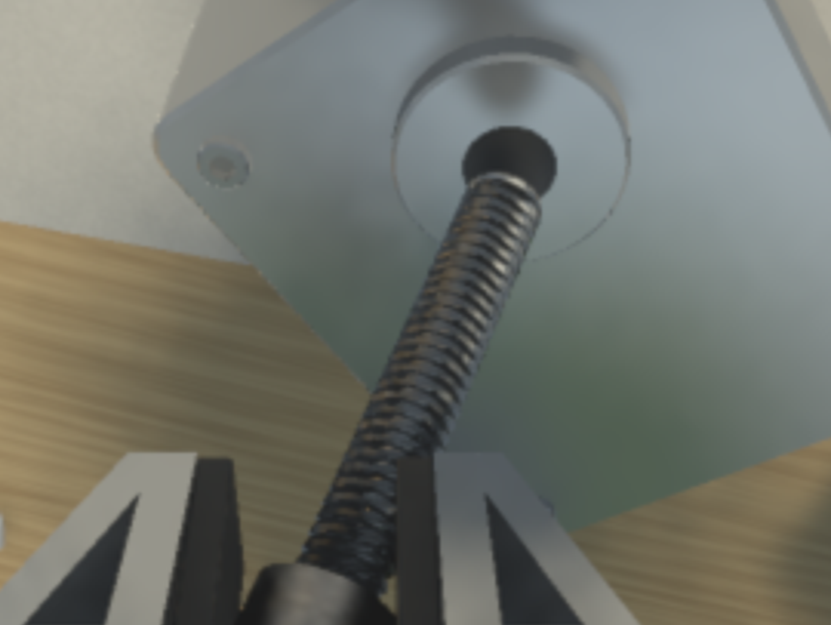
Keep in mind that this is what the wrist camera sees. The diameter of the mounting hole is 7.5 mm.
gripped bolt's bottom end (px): (504, 201)
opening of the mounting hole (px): (509, 168)
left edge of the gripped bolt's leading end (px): (466, 192)
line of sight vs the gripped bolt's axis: 47°
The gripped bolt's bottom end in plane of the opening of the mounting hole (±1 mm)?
no
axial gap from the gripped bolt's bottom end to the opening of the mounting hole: 8.3 mm
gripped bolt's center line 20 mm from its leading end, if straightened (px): (495, 390)
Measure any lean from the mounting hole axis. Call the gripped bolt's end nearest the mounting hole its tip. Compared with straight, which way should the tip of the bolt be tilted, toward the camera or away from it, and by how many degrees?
Away from the camera, 11°
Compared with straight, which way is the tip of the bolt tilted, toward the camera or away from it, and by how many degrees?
Toward the camera, 11°
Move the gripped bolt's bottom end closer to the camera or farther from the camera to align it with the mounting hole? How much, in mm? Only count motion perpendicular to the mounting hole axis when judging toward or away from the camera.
2.7 mm farther
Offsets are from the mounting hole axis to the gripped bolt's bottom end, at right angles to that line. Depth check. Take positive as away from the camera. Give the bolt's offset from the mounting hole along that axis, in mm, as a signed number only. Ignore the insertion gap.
-2.7
